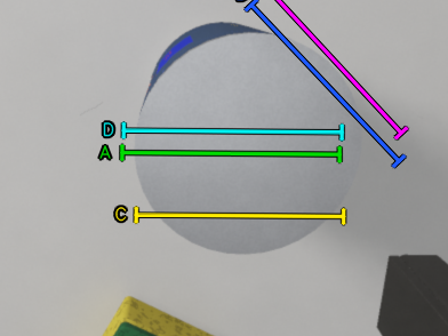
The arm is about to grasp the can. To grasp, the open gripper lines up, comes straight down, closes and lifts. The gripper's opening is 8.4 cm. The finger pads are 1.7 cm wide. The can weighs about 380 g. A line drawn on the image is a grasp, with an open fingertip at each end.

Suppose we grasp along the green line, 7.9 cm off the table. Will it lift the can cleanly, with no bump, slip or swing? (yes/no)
yes
